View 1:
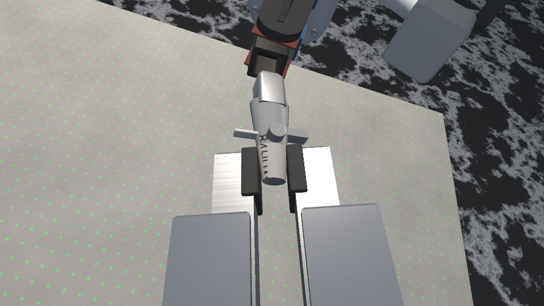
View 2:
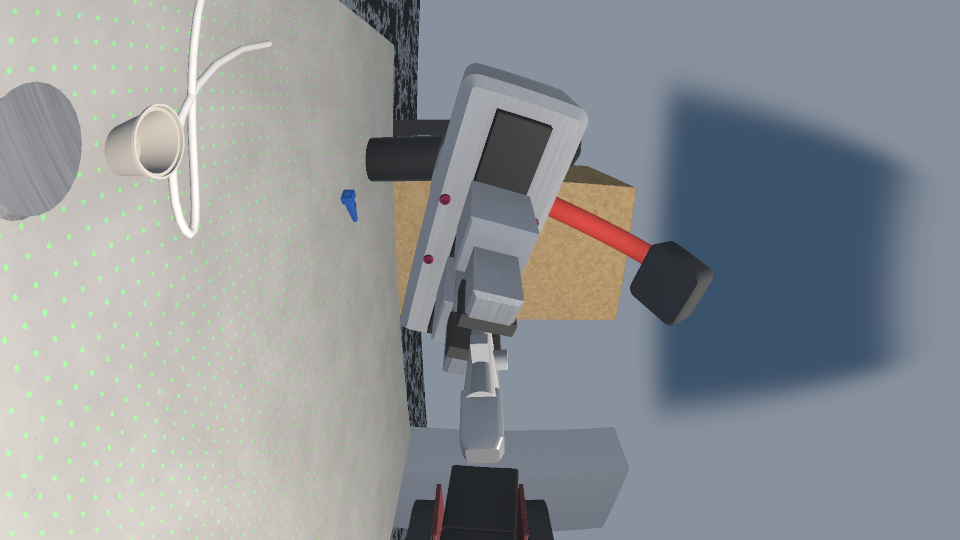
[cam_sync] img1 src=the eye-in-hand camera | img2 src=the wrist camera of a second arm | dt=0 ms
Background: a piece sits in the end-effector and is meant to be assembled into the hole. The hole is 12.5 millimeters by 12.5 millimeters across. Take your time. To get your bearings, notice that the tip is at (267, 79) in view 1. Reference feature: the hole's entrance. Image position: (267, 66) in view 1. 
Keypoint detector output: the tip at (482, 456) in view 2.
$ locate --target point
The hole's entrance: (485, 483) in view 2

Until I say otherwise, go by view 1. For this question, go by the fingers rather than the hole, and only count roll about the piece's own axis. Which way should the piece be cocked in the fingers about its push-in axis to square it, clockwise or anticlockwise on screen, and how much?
anticlockwise, 20°

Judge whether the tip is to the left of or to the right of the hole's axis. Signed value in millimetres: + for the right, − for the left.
+1

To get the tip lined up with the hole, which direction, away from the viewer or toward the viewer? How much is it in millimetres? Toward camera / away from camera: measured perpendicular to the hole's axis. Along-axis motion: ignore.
1 mm toward

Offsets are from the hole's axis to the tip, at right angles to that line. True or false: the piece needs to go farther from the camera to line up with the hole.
False

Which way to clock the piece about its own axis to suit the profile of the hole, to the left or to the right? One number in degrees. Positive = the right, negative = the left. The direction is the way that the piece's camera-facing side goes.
-2

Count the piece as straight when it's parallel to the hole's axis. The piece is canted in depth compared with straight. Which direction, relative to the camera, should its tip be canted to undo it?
Away from the camera

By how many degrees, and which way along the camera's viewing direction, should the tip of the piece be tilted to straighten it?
6° away from the camera

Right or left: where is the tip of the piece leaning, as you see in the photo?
left

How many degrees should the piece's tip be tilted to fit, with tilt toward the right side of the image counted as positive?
8°
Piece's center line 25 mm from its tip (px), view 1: (270, 122)
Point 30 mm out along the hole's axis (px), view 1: (261, 109)
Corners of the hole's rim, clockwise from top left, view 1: (257, 51), (283, 58), (276, 79), (251, 73)
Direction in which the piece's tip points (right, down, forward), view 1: [-0.05, -0.84, 0.54]
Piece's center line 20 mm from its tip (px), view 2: (482, 397)
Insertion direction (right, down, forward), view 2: [-0.09, 0.47, -0.88]
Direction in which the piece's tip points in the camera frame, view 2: [0.00, 0.60, -0.80]
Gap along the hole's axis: 8 mm
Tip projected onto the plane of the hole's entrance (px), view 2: (480, 480)
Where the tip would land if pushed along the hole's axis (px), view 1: (269, 68)
